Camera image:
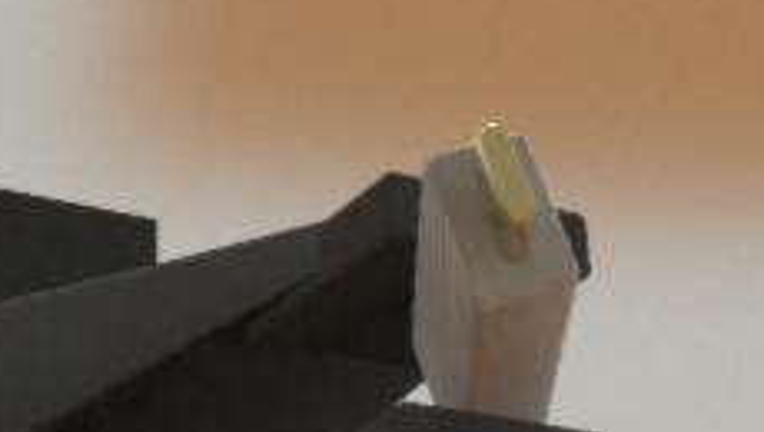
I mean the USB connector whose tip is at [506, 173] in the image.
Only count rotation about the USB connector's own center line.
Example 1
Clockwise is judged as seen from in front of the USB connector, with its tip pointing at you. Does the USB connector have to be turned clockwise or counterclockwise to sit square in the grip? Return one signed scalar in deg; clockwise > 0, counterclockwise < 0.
15
